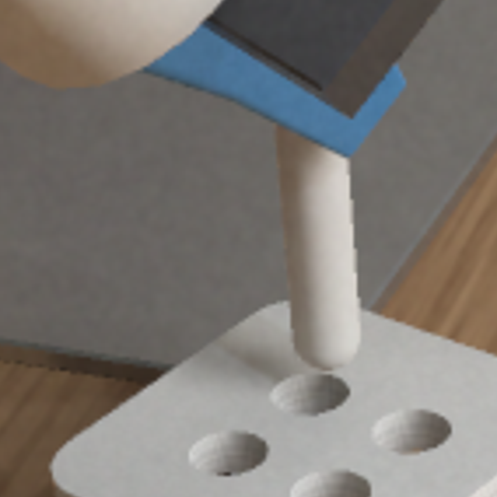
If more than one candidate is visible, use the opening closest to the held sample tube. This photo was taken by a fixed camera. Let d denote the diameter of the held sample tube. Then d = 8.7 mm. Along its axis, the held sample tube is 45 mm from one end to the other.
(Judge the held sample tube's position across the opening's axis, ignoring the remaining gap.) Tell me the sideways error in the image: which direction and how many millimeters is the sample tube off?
Right, 2.6 mm

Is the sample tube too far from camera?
Yes

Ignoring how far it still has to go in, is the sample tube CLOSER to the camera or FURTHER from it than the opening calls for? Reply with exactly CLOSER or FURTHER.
FURTHER
